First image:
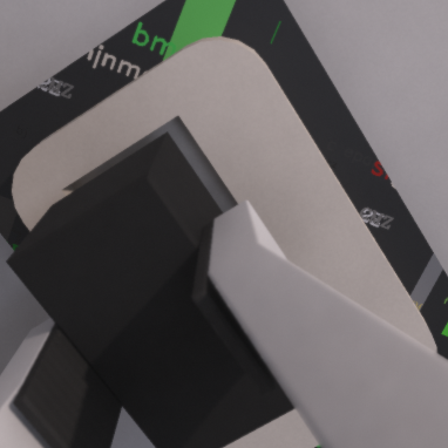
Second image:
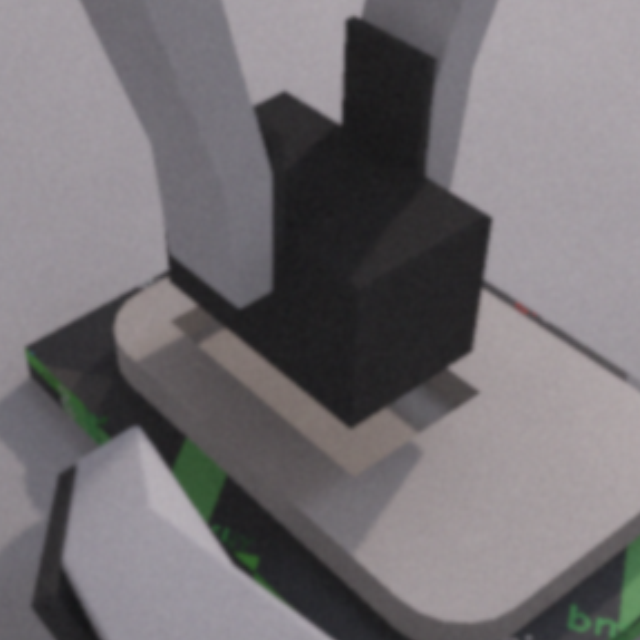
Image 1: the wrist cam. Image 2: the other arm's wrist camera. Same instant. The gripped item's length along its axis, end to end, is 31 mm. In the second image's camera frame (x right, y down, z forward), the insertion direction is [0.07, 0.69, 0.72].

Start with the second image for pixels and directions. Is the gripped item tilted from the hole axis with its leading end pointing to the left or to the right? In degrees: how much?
0.0°
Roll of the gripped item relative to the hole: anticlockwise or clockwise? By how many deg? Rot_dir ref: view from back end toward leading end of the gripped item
0.0°
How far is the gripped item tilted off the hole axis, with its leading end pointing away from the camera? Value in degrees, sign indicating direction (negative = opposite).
0.0
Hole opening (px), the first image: (186, 248)
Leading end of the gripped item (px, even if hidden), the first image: (178, 263)
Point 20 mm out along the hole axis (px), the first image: (178, 286)
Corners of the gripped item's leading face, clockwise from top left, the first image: (57, 205), (166, 135), (292, 319), (188, 377)
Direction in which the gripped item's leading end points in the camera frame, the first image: [-0.01, -0.31, 0.95]
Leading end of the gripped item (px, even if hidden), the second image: (314, 318)
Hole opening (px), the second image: (319, 355)
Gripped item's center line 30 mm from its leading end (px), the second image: (318, 183)
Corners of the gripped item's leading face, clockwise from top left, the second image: (174, 285), (284, 225), (466, 354), (350, 428)
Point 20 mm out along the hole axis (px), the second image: (321, 273)
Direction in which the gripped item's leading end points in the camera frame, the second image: [0.07, 0.69, 0.72]
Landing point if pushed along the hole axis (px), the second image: (313, 355)
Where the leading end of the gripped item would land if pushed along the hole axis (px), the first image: (182, 247)
